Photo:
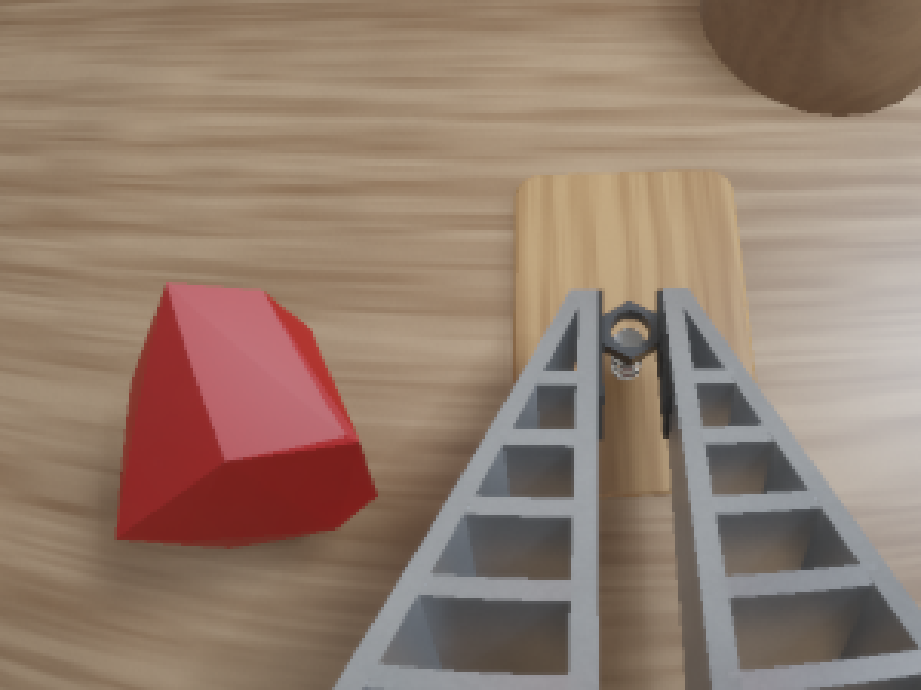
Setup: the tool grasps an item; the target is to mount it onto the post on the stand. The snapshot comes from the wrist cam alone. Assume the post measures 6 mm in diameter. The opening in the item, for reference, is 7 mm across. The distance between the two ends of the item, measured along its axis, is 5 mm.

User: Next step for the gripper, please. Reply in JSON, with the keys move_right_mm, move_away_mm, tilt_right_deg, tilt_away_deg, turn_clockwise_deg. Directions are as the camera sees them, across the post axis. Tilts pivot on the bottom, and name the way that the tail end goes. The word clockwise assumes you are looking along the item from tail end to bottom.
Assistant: {"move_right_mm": 0.0, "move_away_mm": 0.0, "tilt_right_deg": 0, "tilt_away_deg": 0, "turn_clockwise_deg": 0}
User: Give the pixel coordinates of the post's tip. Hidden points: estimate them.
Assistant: (628, 342)
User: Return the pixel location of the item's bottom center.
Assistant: (629, 337)
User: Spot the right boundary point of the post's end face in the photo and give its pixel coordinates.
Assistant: (644, 344)
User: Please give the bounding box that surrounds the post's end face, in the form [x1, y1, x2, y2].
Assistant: [613, 327, 644, 356]
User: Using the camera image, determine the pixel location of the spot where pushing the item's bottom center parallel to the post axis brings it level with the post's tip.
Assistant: (628, 342)
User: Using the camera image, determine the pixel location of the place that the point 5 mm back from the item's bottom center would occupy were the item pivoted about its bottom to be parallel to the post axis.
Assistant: (630, 328)
